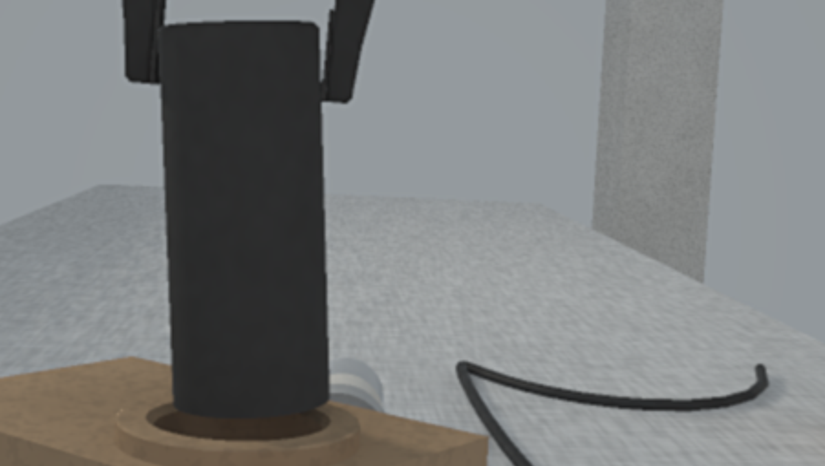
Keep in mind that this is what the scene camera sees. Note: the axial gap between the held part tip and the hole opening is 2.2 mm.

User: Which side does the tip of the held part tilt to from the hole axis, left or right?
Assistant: Right

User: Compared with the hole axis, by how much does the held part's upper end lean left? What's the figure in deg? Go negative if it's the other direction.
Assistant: 4.1

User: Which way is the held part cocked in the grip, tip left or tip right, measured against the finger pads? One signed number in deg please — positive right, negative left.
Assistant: 7.2

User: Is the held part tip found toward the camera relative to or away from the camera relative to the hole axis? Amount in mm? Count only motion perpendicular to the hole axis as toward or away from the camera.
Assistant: Away, 5.2 mm

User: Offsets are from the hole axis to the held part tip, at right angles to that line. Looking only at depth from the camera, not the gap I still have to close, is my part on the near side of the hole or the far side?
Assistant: It's on the far side.
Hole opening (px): (238, 417)
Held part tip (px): (251, 399)
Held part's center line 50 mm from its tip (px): (242, 125)
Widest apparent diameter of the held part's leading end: 157 px
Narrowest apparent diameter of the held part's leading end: 35 px
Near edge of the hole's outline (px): (237, 439)
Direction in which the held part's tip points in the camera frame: [0.03, 0.99, 0.10]
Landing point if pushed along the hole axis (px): (251, 411)
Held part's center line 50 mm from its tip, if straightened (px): (262, 126)
